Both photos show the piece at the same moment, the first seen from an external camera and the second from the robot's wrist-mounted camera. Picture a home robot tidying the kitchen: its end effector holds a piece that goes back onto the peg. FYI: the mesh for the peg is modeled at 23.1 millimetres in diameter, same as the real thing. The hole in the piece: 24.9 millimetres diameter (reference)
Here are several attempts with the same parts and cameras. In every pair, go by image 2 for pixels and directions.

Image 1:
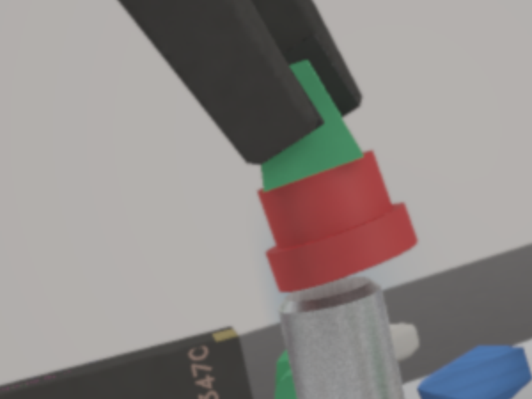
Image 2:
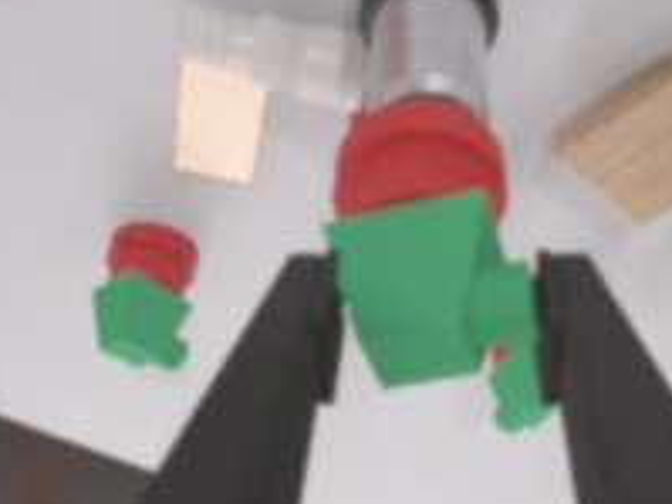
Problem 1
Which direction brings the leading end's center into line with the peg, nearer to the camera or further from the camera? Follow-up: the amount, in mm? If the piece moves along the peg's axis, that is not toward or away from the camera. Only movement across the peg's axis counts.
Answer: 6.2 mm nearer
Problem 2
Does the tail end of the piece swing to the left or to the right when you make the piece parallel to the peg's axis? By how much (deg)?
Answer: 1° left
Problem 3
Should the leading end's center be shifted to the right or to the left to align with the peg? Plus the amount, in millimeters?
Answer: 1.3 mm right

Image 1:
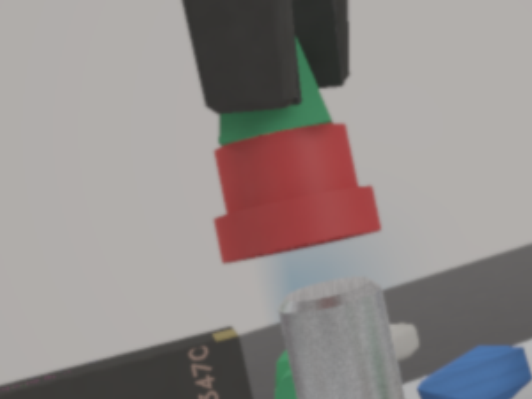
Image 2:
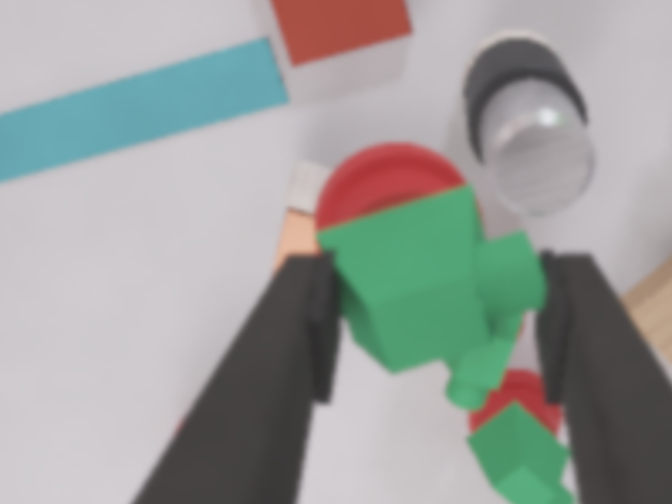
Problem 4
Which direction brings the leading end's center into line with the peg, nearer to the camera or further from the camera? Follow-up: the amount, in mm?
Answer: 2.4 mm nearer
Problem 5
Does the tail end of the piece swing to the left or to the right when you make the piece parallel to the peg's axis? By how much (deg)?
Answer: 10° left
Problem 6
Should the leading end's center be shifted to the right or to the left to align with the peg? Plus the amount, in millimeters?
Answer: 30.3 mm right

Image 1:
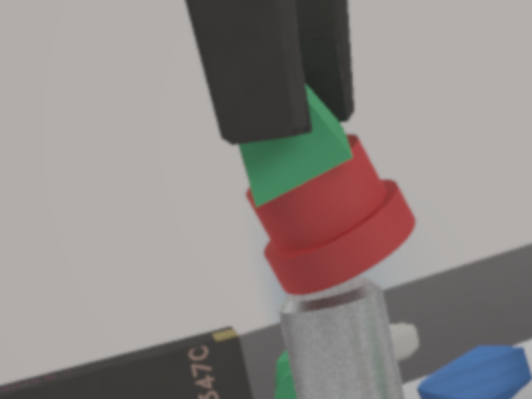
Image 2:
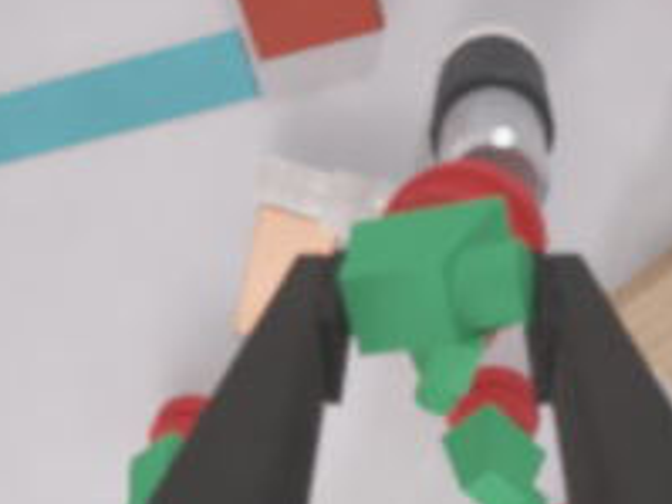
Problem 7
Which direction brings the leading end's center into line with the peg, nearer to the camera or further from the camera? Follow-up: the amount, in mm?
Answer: 7.8 mm nearer
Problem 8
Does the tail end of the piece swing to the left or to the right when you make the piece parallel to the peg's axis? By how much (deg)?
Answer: 12° right
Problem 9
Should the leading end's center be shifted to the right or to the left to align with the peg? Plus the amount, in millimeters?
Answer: 4.9 mm right

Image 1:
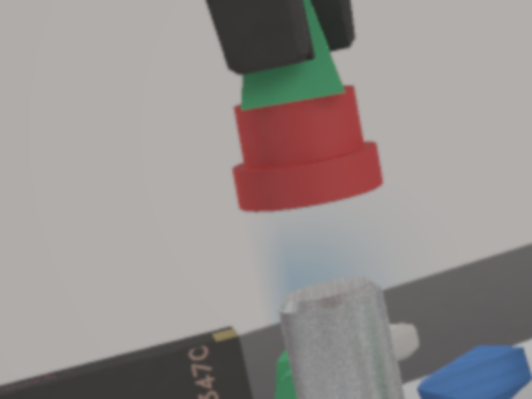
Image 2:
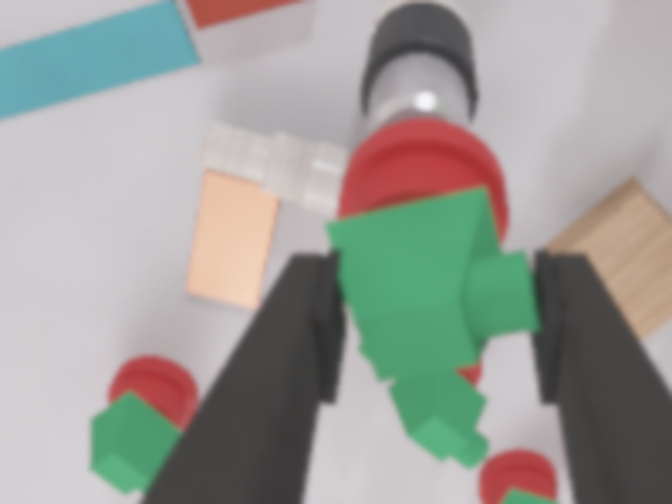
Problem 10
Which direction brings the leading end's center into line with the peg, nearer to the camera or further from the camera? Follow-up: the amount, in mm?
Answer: 0.3 mm nearer
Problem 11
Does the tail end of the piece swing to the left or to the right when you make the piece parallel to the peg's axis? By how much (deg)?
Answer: 1° right
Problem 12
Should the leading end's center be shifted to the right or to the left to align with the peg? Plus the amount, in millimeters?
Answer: 1.9 mm left

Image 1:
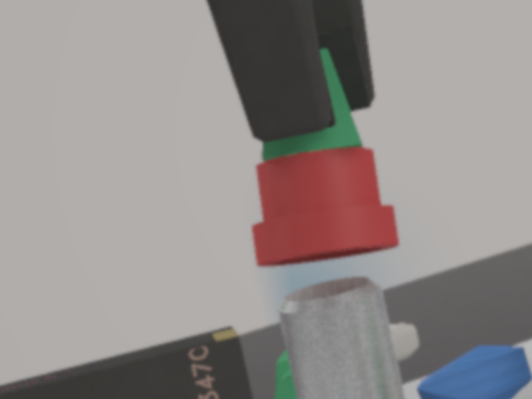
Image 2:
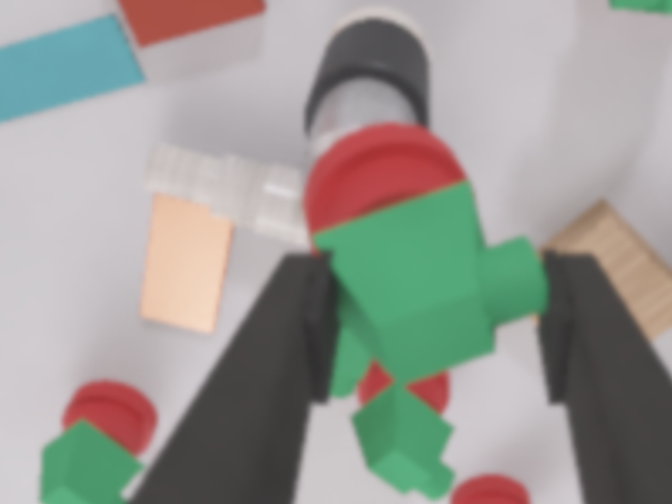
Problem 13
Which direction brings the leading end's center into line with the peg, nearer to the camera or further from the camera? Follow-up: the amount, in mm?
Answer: 1.1 mm further
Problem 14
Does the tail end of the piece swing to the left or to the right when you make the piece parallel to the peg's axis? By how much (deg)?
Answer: 13° left
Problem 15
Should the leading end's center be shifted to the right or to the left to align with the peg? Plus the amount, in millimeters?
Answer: 6.1 mm left
